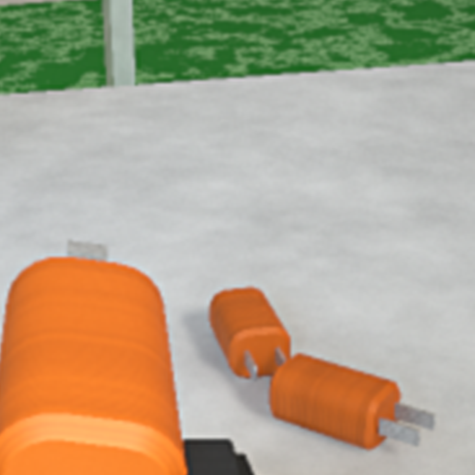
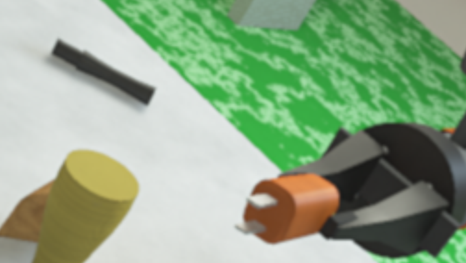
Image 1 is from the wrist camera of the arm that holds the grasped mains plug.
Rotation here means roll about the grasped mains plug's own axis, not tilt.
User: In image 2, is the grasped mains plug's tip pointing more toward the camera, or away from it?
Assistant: toward

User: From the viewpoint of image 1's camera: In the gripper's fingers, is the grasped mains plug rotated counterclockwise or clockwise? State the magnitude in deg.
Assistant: clockwise, 8°

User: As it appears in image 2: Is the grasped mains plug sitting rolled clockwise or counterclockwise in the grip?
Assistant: counterclockwise

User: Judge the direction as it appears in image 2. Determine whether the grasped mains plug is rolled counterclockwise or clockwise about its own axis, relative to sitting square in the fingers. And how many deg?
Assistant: counterclockwise, 8°

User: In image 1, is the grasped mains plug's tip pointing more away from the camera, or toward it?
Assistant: away
